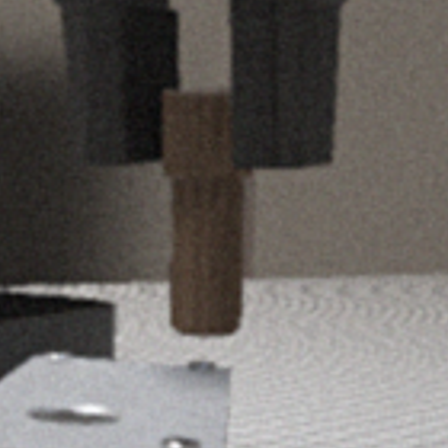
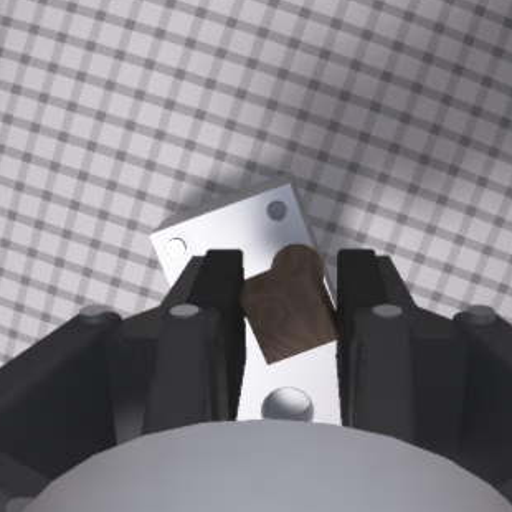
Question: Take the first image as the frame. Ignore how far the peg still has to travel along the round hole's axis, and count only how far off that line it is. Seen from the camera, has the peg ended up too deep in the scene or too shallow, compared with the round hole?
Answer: Too deep
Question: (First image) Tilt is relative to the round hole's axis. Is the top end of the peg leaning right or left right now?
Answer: Left
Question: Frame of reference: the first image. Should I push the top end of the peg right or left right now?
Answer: Right
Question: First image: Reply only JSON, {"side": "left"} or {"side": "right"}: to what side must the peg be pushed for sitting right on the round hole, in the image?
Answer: {"side": "left"}
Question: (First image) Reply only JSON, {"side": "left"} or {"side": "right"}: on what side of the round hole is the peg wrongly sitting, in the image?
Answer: {"side": "right"}
